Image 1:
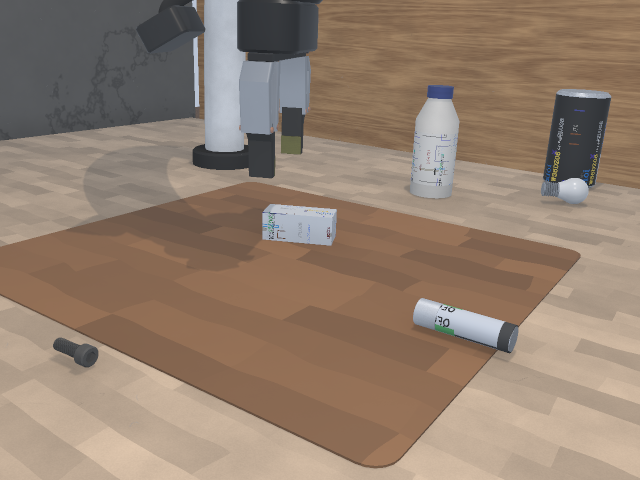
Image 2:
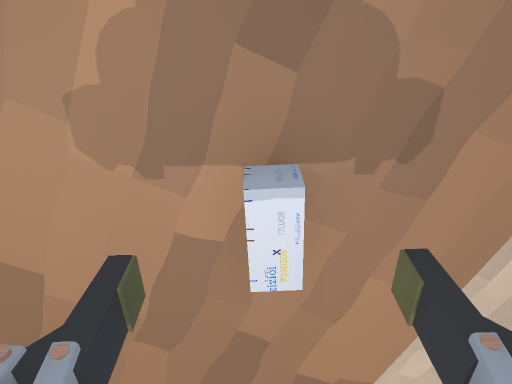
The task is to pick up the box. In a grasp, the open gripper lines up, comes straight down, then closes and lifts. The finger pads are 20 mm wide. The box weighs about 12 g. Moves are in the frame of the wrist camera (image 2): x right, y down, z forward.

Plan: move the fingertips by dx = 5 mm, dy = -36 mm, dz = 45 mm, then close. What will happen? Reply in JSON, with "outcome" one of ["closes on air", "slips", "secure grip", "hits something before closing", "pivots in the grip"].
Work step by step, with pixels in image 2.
Open fingertips: [181, 182] and [369, 178]
Their height above the table: 14 mm
Way in: clear.
The fingers overlap it by 13 mm from their tips.
Width at the pads: 28 mm
Once gripped, the pads press on it head-on.
Weight: about 12 g
Center of mass: [273, 229], 28 mm horizontally from the middle of where it's gripped
The pads can hold that.
Answer: {"outcome": "secure grip"}

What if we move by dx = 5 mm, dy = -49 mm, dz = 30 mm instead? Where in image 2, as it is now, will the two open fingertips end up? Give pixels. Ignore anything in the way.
[173, 152] and [379, 148]

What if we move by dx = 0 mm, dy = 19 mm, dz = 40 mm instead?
[168, 294] and [362, 290]

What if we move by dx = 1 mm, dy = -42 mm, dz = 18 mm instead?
[158, 166] and [381, 162]

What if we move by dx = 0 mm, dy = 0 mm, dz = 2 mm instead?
[143, 274] and [392, 268]

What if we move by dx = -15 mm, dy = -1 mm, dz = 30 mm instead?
[129, 257] and [335, 253]

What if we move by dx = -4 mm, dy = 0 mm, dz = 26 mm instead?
[152, 261] and [363, 257]

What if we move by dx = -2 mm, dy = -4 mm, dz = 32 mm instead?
[160, 250] and [363, 245]
